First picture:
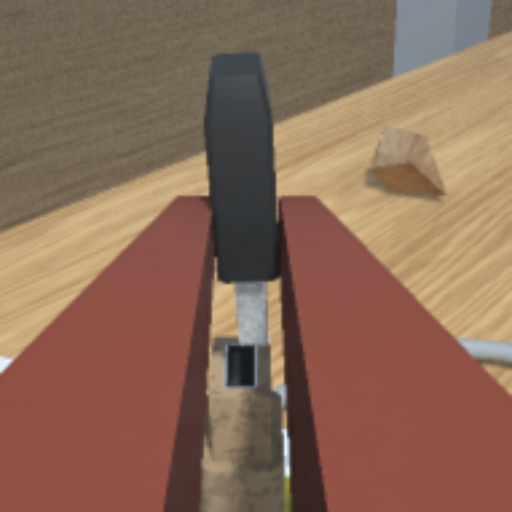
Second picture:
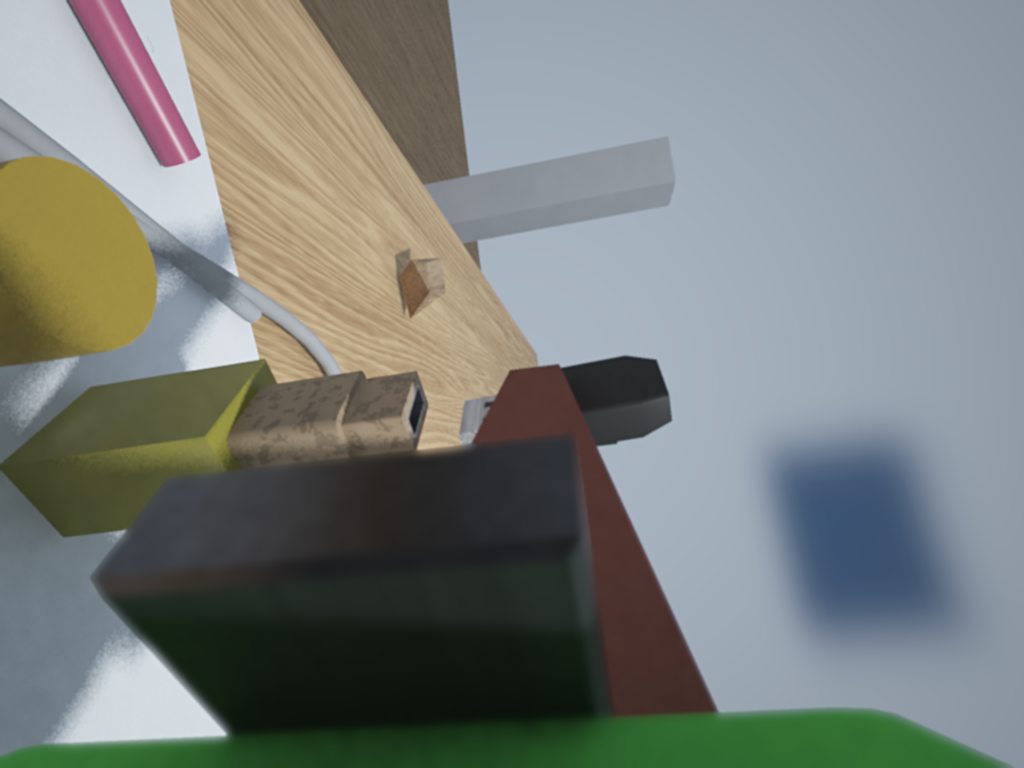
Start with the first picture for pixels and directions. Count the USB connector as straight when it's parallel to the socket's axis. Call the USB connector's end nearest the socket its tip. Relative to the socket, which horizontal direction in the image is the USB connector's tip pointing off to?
Right

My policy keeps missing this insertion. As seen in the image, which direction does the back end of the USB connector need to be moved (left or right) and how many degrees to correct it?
Right, 2 degrees

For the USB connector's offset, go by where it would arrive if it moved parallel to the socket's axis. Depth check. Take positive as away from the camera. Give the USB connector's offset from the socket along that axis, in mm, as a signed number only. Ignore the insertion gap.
-4

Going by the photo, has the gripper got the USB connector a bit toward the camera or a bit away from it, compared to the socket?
A bit toward the camera, 4 mm.

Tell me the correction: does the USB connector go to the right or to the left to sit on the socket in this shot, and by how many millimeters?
To the left, 2 millimeters
